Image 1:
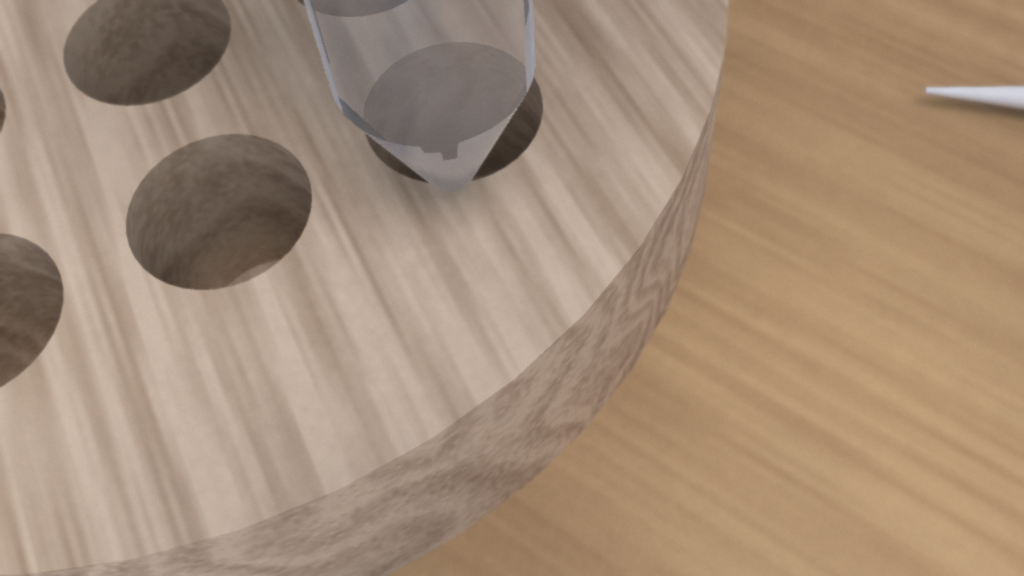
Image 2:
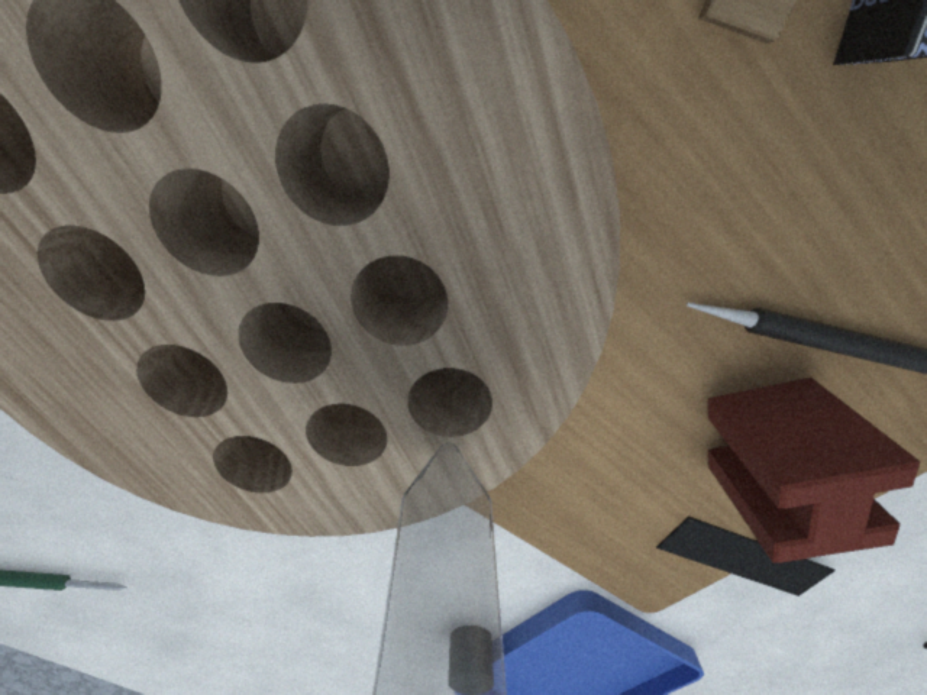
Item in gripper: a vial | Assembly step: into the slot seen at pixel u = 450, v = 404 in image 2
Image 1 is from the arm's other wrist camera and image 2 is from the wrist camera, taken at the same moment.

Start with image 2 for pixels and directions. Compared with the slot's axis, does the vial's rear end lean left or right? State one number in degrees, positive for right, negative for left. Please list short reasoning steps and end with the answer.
Leading end at (448, 449)
50 mm back along its center line: (443, 607)
If it were straight, that would be at (439, 606)
The difference has a component of 3.2 px right
At about 4.52 px/mm, that's 3.2 / 4.52 = 0.7 mm
Its rear end leans asin(0.7 / 50) = 1° that way, so its leading end points left
Final answer: 1
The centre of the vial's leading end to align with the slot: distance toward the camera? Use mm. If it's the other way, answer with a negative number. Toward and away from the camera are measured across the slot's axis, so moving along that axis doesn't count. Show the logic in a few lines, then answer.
Image 2: leading end at (448, 449), slot at (450, 404)
Image 1: leading end at (451, 173), slot at (452, 110)
Let g be the gap along the axis, d the offset away from image 2's camera, and s the offset to the right in image 2
s ≈ 0.4 mm
In image 2 it looks 14.7 mm out along the axis: 0.6 g + 0.8 d = 14.7
In image 1 it looks -8.5 mm out along the axis: 0.64 g - 0.76 d - 0.11 s = -8.5
Solving: g = 4.6 mm, d = 15.0 mm
Final answer: 15.0
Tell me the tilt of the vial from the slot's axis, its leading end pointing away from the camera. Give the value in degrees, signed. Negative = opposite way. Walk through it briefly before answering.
If it were straight, the vial would be seen about 43° from end-on
It's seen about 43° from end-on
Its rear end leans 43 - 43 = 0°
Final answer: 0
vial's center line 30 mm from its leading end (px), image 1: (424, 20)
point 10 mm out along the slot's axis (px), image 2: (448, 424)
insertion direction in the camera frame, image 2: [0.01, -0.48, 0.87]
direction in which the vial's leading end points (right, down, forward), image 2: [-0.01, -0.49, 0.87]
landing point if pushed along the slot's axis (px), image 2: (449, 440)
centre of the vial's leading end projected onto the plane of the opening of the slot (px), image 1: (454, 192)
